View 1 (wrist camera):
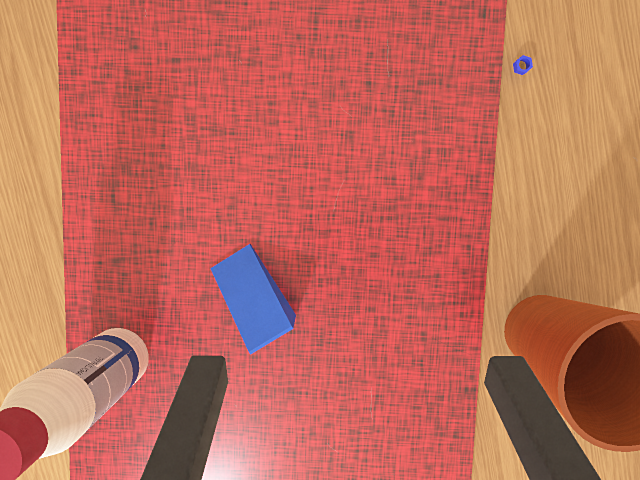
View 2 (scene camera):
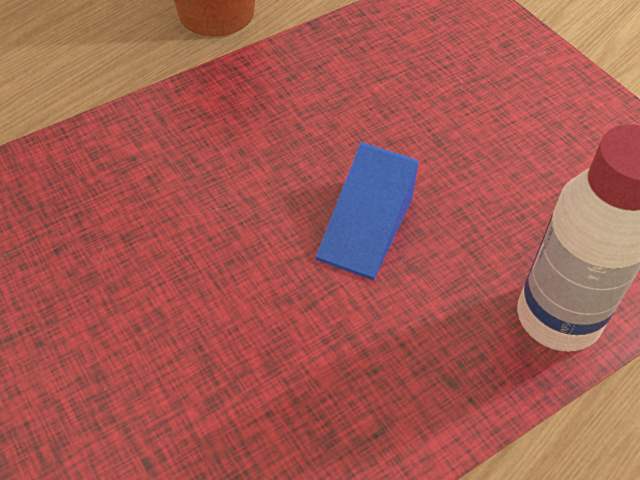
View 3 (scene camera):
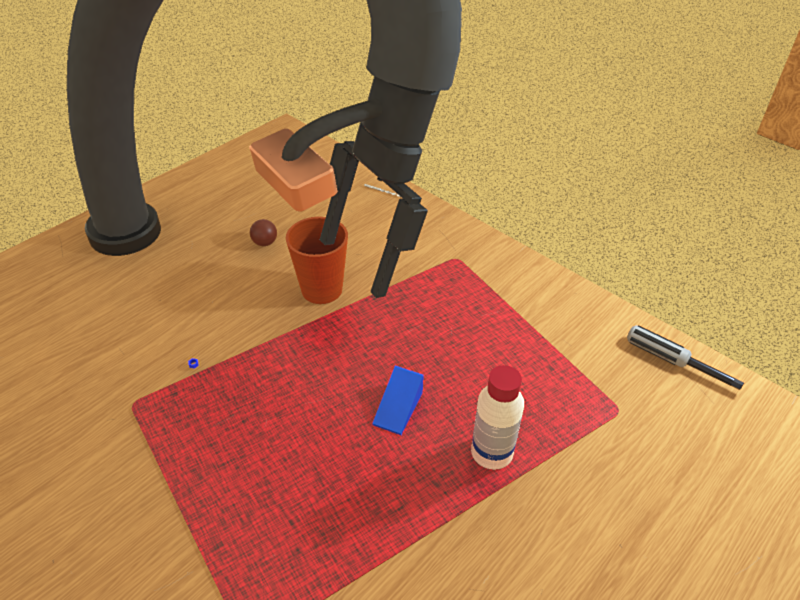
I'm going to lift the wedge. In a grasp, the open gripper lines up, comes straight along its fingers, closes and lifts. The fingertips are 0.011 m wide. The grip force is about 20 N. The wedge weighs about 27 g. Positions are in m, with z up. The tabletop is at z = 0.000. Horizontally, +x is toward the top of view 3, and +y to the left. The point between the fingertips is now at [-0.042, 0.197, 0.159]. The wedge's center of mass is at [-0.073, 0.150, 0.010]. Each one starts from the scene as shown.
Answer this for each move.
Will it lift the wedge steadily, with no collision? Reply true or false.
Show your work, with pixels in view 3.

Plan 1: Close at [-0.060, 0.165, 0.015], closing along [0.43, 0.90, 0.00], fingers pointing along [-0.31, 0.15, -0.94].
Open fingertips: [353, 371] and [419, 397]
Their height above the table: 0.015 m
Way in: clear.
The fingers overlap it by 0.016 m from their tips.
Width at the pads: 0.032 m
Once gripped, the pads press on it about 5° from head-on.
Weight: about 27 g
Center of mass: [401, 396]
The pads can hold that.
Answer: true

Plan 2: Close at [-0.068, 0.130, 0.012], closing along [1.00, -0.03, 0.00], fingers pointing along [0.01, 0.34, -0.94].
Open fingertips: [420, 422] and [420, 363]
Their height above the table: 0.012 m
Way in: clear.
The fingers overlap it by 0.017 m from their tips.
They meet a corner or a slope.
That's too steep for friction to hold.
Answer: false
